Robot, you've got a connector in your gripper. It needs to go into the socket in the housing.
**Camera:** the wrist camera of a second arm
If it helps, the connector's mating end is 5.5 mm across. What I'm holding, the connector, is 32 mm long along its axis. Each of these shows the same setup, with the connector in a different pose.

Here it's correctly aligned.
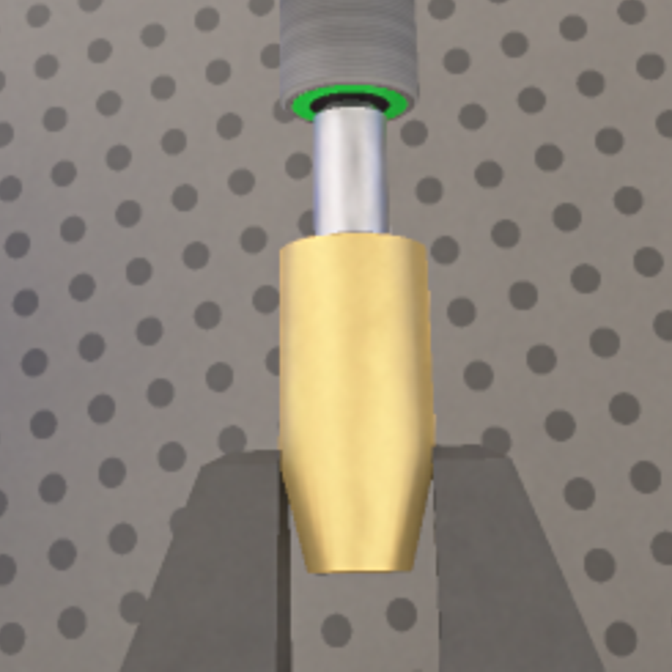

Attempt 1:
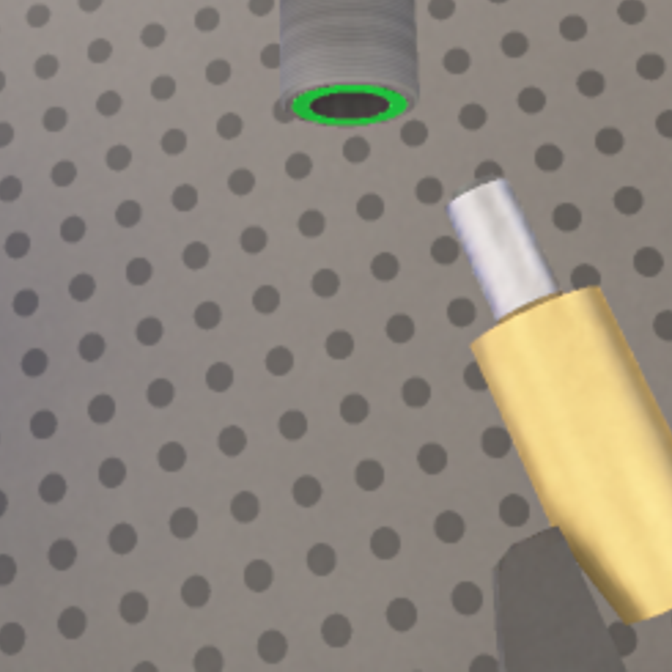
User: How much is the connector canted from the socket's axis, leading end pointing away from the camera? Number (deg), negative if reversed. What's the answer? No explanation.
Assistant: -2
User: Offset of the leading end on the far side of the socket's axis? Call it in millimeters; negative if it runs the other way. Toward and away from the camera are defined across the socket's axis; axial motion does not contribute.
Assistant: +6.0
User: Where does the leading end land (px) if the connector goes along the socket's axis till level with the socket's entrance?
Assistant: x=469, y=127
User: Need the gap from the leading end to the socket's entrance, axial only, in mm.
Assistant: 4.9 mm

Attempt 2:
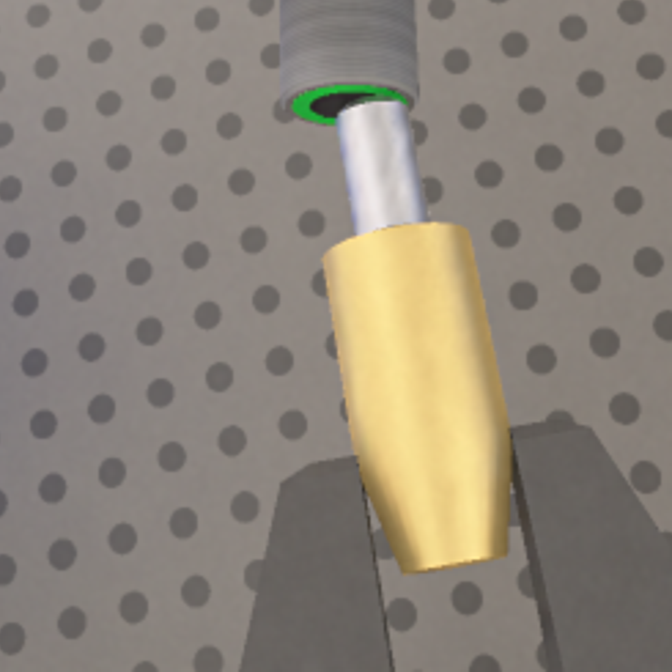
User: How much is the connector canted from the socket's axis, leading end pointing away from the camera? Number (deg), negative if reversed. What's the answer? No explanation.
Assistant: +1
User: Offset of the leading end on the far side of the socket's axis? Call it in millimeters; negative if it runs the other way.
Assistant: -1.1
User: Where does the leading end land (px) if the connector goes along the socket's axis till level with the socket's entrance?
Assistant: x=369, y=100
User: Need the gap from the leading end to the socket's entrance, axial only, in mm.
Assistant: 0.4 mm

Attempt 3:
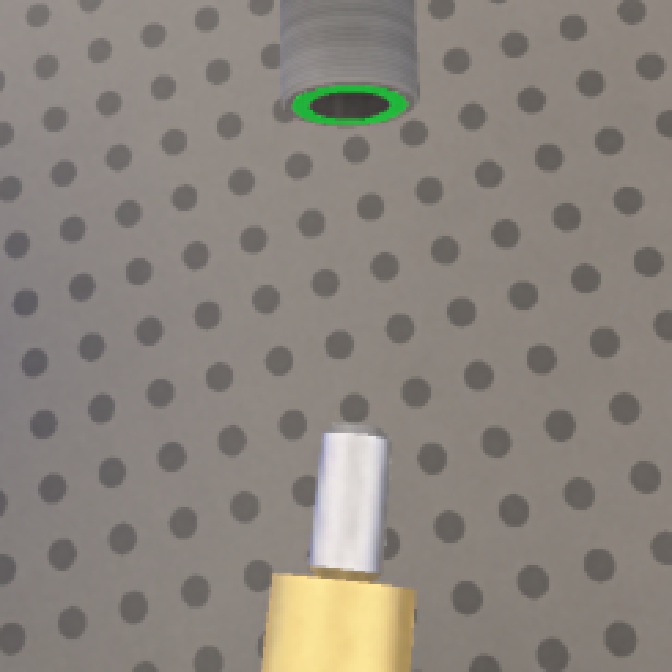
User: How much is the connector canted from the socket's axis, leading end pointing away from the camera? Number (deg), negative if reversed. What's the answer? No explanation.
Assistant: 0
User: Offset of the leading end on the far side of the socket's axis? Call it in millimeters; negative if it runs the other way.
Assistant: +11.7
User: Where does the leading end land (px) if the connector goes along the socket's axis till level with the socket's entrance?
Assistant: x=352, y=154
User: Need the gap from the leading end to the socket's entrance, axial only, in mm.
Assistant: 22.0 mm
